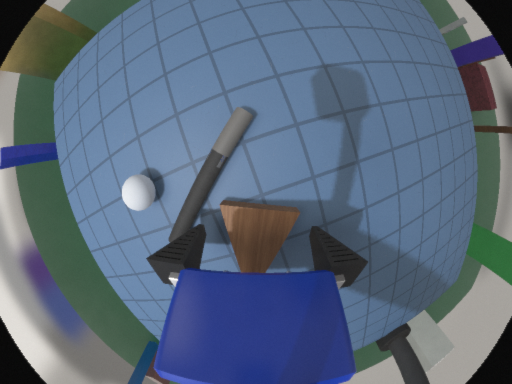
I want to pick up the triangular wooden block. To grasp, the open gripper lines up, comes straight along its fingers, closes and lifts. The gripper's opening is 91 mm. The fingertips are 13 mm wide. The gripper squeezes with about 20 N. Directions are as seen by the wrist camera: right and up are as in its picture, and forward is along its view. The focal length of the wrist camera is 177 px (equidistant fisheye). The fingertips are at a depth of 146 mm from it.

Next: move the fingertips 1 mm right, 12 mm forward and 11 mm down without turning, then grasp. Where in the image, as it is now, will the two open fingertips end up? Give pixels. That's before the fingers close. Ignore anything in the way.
[210, 238] and [307, 240]

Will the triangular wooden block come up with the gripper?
Yes.
